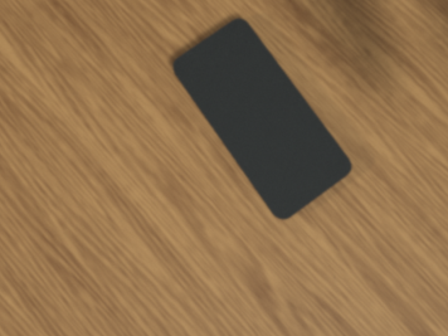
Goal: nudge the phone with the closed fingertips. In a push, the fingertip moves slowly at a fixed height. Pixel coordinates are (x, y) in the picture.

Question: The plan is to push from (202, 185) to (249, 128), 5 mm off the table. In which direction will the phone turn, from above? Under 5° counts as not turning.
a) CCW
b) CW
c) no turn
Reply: c
